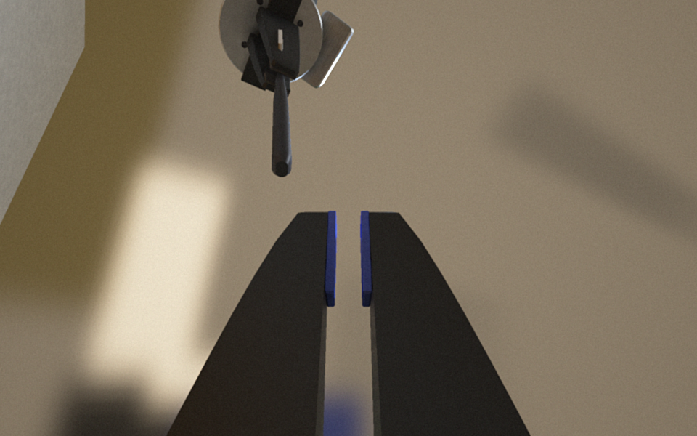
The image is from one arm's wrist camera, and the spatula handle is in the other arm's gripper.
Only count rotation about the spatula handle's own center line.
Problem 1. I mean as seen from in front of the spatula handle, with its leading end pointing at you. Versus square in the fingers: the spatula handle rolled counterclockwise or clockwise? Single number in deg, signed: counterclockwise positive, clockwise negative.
+20.6
